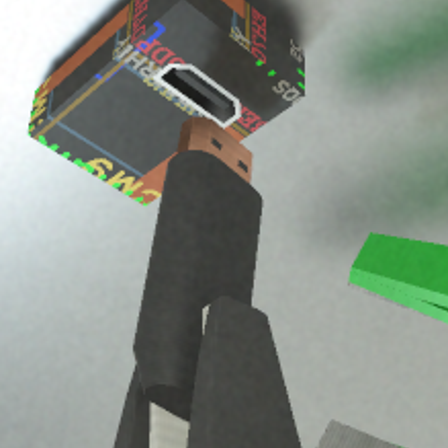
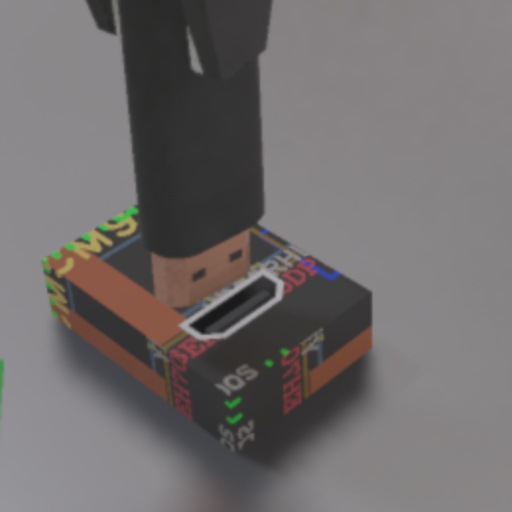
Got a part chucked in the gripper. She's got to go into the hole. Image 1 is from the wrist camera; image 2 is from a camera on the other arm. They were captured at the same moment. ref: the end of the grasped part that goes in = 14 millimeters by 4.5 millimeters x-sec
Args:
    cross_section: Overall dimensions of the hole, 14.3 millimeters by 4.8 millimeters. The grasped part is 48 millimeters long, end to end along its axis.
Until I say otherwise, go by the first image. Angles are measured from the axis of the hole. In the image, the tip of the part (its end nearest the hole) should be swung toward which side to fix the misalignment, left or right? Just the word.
left
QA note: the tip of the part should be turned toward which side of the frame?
Left
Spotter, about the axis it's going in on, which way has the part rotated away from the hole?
Clockwise
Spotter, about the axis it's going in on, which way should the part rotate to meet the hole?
Counterclockwise
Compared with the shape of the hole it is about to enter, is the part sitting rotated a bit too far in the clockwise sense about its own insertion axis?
Yes
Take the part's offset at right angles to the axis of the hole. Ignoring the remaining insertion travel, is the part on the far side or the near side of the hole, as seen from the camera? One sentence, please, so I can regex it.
It is on the far side.
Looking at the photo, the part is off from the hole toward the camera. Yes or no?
No
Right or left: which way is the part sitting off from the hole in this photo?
right
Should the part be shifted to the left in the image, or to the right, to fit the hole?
It should be shifted to the left.
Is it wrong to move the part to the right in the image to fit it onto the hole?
Yes
